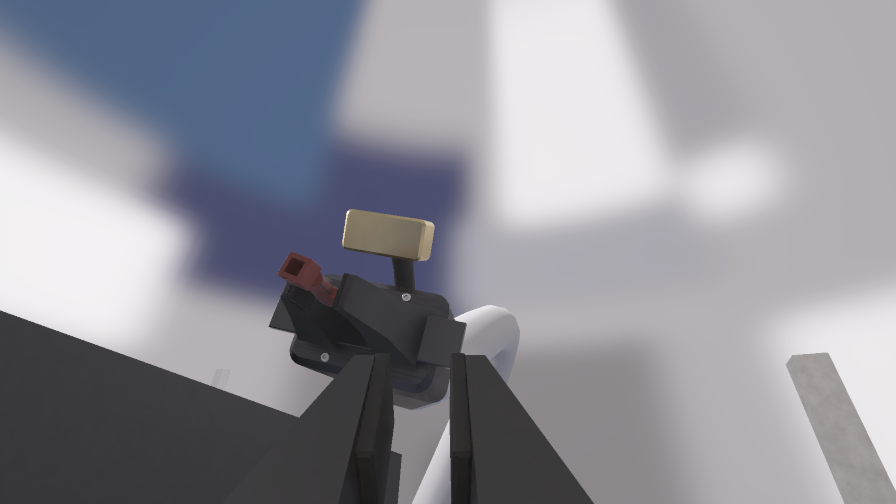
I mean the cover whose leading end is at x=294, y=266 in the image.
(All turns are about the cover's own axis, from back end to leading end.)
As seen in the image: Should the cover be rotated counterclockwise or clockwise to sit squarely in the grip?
Counterclockwise

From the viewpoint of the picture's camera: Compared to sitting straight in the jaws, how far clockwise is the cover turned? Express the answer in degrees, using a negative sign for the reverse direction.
10
